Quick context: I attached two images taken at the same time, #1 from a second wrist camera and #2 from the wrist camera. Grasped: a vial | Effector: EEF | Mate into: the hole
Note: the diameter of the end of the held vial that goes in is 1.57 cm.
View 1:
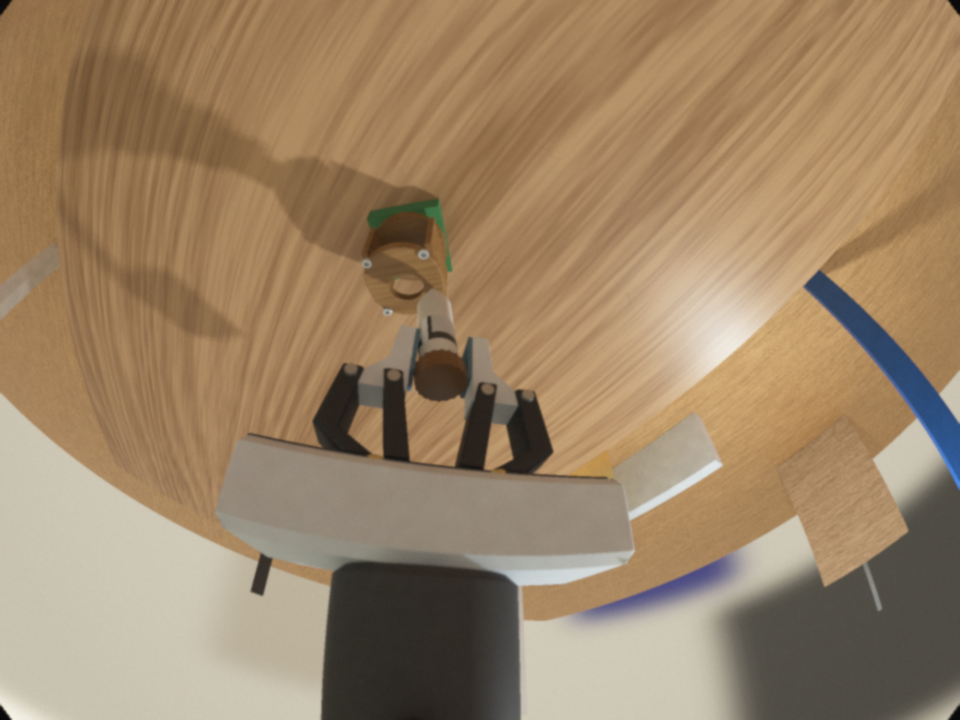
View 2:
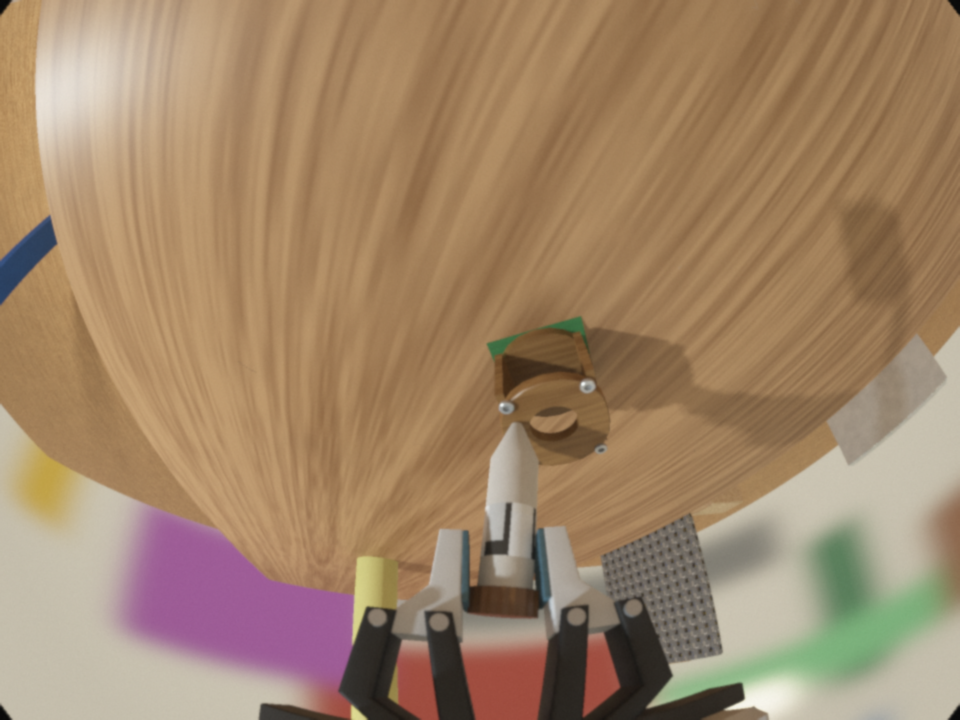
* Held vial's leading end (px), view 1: [432, 291]
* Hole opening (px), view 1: [406, 287]
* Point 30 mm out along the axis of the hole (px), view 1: [398, 332]
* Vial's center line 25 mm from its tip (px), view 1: [435, 320]
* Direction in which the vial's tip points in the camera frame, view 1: [-0.15, -0.66, 0.74]
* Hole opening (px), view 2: [554, 424]
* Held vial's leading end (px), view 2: [516, 425]
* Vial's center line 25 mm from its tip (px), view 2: [512, 491]
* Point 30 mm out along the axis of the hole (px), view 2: [565, 495]
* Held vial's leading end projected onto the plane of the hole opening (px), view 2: [516, 424]
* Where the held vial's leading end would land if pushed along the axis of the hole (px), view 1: [432, 291]
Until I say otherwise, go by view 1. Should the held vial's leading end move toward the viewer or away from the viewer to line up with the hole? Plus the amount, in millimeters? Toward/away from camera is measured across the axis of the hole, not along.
0.4 mm toward
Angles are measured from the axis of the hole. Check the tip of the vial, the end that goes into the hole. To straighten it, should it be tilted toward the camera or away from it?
Toward the camera
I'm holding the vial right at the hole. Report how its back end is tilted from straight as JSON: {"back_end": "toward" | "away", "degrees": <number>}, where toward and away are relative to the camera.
{"back_end": "toward", "degrees": 12}
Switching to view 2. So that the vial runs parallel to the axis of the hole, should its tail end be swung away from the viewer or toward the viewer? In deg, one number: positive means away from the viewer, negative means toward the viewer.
-11
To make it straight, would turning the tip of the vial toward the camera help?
No
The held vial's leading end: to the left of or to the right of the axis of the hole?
Left
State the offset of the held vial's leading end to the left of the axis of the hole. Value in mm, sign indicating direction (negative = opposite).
13.2
